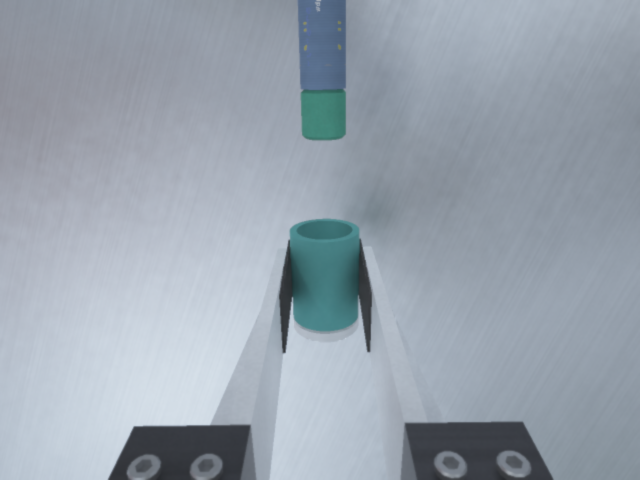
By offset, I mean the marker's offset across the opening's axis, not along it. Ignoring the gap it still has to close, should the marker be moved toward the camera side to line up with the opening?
Yes
